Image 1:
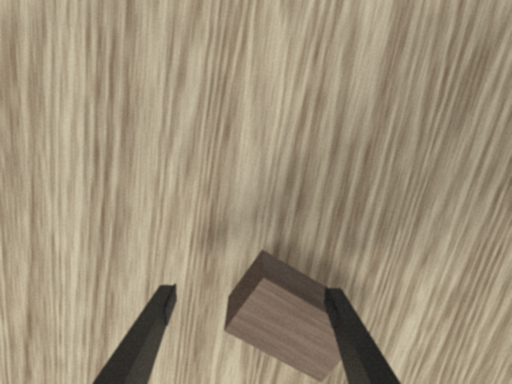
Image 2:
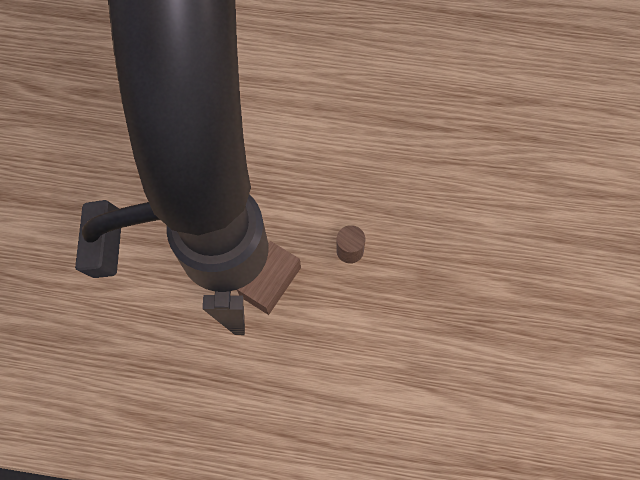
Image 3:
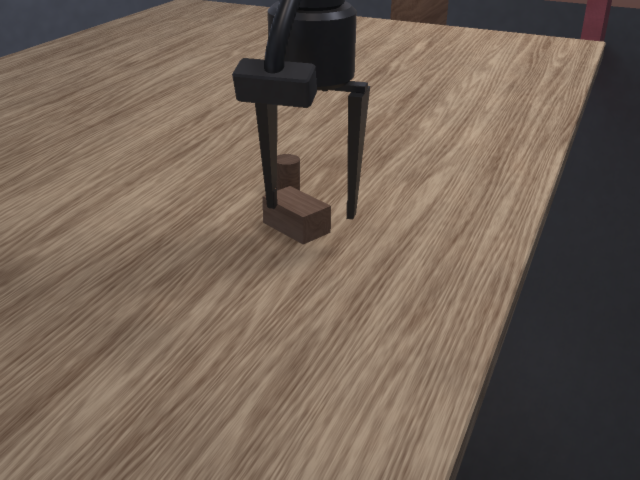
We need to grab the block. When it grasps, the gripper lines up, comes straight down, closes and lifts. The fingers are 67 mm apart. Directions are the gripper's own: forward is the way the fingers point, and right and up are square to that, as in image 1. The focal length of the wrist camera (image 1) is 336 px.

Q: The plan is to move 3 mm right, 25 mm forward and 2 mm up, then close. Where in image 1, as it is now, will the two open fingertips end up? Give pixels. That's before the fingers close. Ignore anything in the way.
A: (193, 262) and (321, 264)

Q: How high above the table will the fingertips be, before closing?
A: 7 mm

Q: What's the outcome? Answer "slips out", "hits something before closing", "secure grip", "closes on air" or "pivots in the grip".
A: slips out

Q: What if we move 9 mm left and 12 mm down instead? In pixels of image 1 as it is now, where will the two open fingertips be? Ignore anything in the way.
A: (157, 314) and (302, 317)

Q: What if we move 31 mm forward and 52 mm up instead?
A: (185, 165) and (321, 168)
